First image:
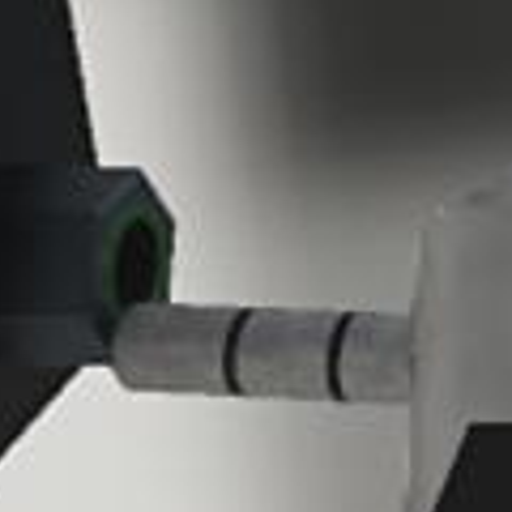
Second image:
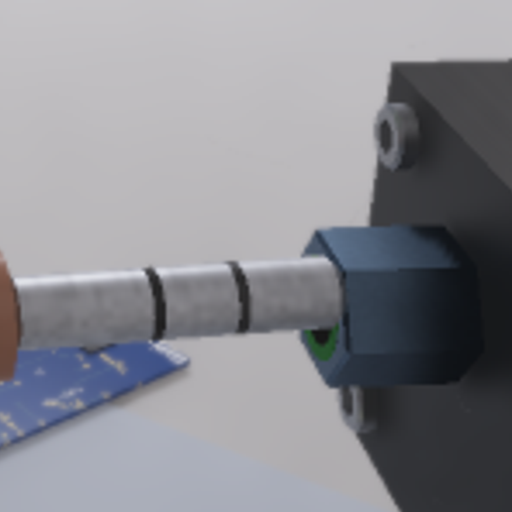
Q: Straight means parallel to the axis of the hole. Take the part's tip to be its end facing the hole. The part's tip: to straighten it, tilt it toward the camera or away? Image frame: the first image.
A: Toward, by 3.3°.
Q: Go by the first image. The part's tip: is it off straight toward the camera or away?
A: Away, by 3.3°.
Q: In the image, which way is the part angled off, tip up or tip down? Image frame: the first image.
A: Tip up
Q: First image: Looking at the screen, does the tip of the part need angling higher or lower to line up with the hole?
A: Lower
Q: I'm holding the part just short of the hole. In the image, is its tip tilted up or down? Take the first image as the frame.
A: Up
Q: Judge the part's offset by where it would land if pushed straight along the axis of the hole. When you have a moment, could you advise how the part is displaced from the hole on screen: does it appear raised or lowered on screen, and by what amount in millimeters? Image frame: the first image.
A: Lowered, 5.8 mm
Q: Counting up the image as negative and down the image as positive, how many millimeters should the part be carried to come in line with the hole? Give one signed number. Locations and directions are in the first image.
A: -5.8 mm
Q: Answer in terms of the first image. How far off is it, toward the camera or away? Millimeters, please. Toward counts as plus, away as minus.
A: +1.2 mm
